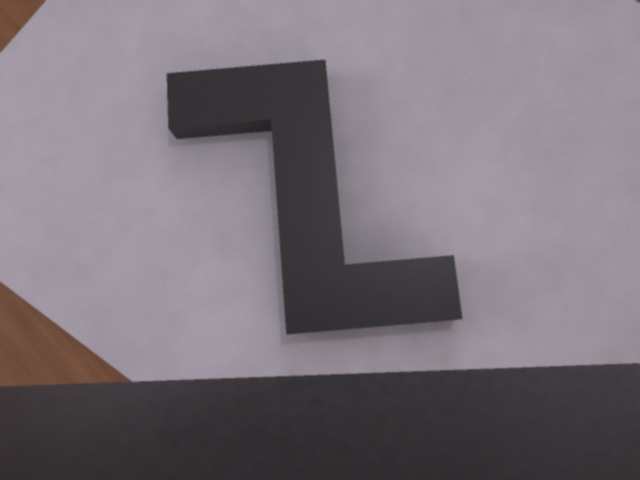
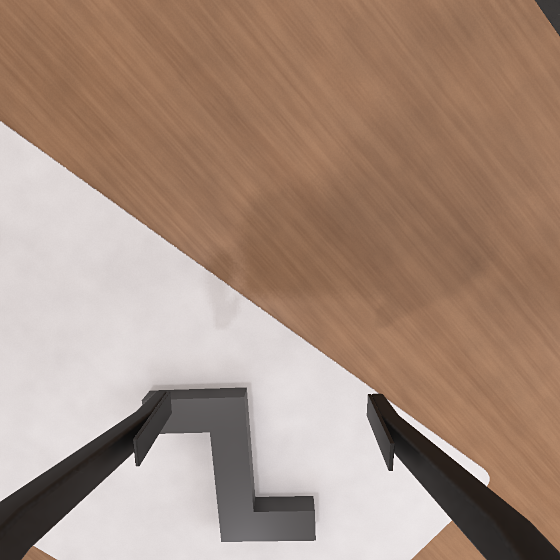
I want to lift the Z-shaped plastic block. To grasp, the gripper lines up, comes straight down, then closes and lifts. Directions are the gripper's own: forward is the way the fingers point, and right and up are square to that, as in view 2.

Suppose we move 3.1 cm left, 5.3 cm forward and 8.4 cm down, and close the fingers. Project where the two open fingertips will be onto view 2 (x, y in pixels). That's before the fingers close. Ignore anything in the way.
(163, 466) and (298, 468)

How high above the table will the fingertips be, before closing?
0.9 cm

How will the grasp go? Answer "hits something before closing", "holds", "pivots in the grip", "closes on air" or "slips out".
holds
